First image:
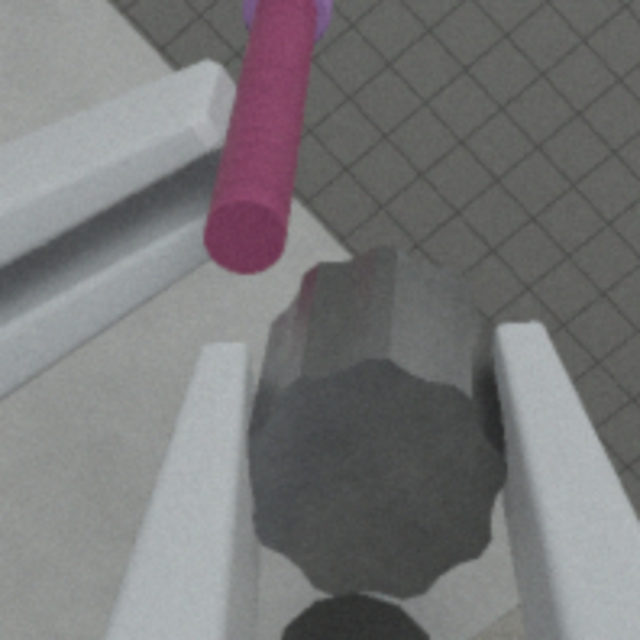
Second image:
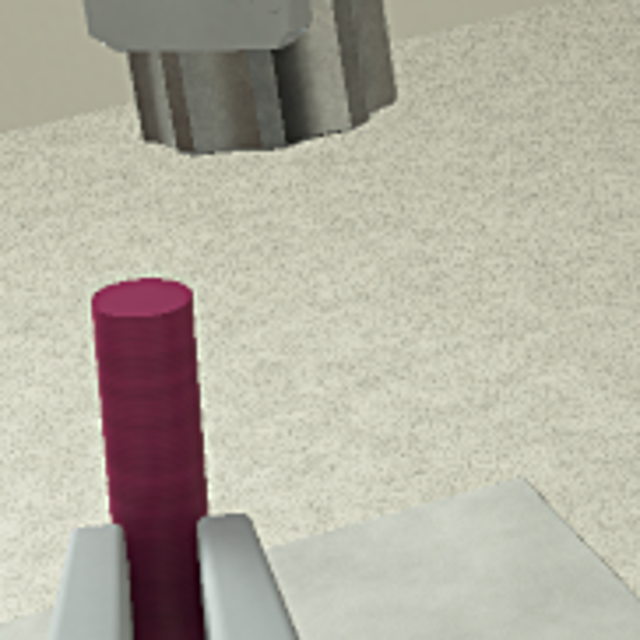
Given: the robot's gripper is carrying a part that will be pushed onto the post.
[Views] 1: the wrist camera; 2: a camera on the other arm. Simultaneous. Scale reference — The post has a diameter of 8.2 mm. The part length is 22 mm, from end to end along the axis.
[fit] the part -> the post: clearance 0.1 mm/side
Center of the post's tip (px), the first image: (244, 237)
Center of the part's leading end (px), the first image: (383, 353)
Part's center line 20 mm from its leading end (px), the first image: (374, 468)
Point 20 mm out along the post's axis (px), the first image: (223, 351)
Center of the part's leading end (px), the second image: (268, 115)
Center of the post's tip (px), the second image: (141, 297)
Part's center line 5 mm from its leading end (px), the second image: (259, 58)
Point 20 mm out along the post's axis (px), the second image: (121, 57)
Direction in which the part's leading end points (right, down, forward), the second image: [0.17, 0.96, 0.22]
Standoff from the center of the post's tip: 11.5 mm
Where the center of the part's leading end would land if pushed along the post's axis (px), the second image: (276, 245)
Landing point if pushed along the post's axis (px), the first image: (385, 288)

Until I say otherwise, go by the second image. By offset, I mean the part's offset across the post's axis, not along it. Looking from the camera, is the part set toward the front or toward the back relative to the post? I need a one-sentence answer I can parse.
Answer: It is set toward the back.

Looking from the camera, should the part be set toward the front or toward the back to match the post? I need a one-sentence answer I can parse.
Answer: It should be set toward the front.

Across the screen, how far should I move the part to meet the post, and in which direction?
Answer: 11.5 mm to the left

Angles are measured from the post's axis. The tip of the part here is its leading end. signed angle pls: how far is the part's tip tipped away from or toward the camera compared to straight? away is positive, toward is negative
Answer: -2°

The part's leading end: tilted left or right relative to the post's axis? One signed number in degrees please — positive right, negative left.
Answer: 5

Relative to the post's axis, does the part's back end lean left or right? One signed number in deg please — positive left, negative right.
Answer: 5

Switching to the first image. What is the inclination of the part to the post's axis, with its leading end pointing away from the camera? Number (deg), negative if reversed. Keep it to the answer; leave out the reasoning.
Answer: 6
